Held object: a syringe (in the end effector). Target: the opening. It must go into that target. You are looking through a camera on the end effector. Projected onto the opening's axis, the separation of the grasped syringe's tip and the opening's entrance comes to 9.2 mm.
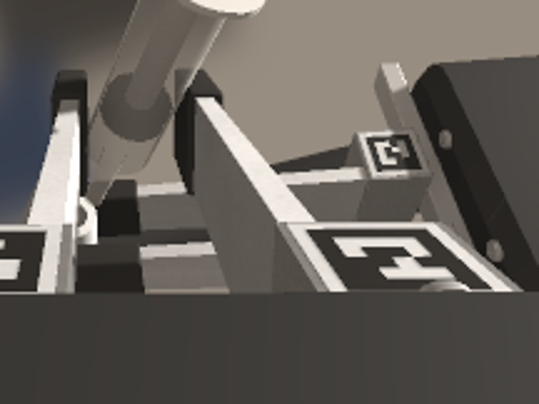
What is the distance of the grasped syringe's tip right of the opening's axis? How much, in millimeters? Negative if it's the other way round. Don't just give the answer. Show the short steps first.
Tip at [93, 198], opening at [72, 215]
Gap along the axis ≈ 9.2 mm
Pushed straight in, it lands at [93, 216]
Its miss has a component of 20.9 px right
Scale that way ≈ 3.61 px/mm
Offset = 20.9 / 3.61 = 5.8 mm
Final answer: 5.8
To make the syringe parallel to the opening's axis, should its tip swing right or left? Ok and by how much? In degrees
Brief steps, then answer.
Tip at [93, 198]
50 mm back along its center line: [149, 76]
If it were straight, that would be at [90, 70]
The difference has a component of 59.7 px right
At about 4.73 px/mm, that's 59.7 / 4.73 = 12.6 mm
Its rear end leans asin(12.6 / 50) = 15° that way, so its tip points left
Final answer: 15° right
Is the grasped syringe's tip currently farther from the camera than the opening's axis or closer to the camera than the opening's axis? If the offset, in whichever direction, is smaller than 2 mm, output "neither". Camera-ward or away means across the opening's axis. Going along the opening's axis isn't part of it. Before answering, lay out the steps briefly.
Tip at [93, 198], opening at [72, 215]
Gap along the axis ≈ 9.2 mm
Pushed straight in, it lands at [93, 216]
Its miss has a component of 1.4 px closer to the camera
Scale that way ≈ 3.14 px/mm
Offset = 1.4 / 3.14 = 0.4 mm
Final answer: neither
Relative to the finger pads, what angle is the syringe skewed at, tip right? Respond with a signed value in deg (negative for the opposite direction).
-15
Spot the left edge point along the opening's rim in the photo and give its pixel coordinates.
[58, 216]
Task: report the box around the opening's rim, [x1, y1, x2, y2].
[58, 203, 87, 228]
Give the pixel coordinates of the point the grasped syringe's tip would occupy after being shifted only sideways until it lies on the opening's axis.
[71, 198]
